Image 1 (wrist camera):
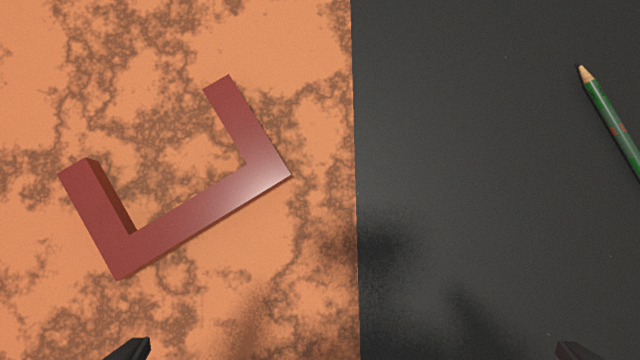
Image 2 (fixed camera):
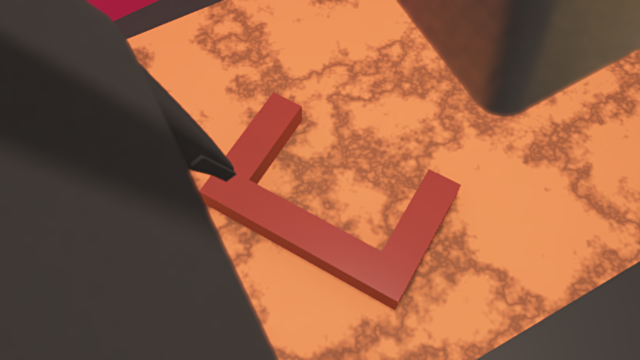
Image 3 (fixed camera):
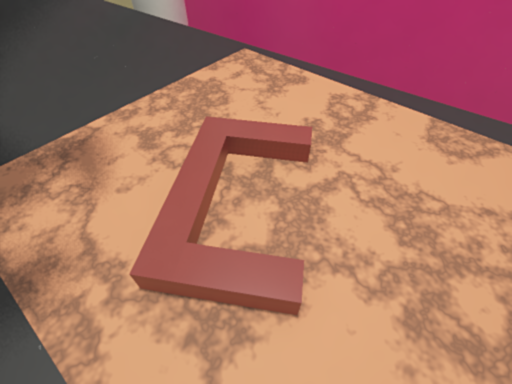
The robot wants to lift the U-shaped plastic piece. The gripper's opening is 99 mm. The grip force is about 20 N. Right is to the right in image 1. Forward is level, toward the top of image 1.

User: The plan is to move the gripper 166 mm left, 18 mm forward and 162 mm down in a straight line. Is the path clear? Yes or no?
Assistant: No
